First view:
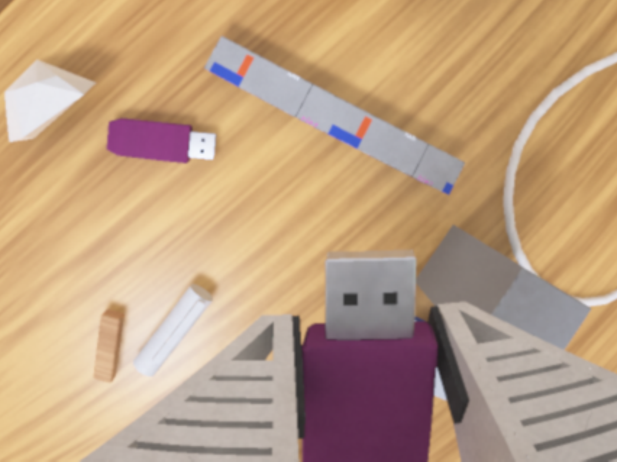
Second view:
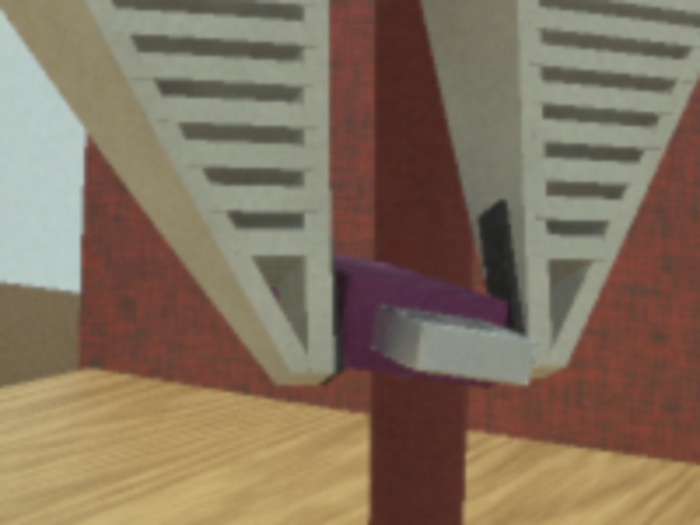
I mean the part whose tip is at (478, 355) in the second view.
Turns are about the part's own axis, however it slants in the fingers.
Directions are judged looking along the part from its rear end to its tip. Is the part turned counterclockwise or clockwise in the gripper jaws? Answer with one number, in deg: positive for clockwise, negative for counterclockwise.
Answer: -9

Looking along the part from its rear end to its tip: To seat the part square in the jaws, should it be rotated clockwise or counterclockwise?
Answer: clockwise
